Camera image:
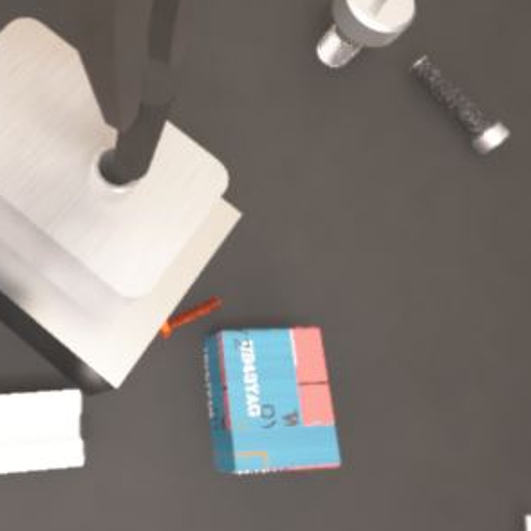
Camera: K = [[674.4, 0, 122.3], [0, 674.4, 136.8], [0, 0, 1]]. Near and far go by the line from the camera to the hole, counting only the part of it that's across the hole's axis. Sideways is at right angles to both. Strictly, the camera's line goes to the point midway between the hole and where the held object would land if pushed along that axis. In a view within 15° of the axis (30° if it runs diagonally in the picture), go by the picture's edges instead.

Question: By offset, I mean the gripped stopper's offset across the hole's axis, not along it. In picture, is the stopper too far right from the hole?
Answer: Yes

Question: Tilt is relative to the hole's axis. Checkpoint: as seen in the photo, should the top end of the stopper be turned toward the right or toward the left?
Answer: right

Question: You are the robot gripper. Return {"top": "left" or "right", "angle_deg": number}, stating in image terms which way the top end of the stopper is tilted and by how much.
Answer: {"top": "left", "angle_deg": 6}

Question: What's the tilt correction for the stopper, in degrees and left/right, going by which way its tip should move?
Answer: 6° left
